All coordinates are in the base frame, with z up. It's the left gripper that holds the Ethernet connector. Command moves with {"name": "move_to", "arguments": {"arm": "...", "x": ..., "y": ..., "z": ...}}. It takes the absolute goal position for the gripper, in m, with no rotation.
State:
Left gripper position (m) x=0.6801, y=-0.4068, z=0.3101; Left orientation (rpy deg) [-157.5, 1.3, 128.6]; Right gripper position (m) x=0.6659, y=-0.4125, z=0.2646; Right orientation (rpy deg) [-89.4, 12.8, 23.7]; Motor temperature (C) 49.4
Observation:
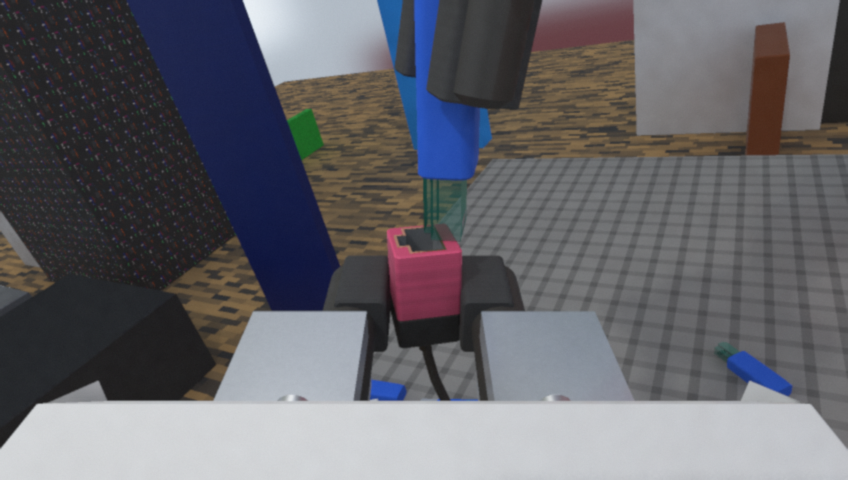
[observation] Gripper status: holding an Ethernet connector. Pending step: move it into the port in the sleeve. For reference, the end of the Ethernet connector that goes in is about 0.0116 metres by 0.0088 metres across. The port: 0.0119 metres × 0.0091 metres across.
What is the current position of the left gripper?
x=0.6801, y=-0.4068, z=0.3101
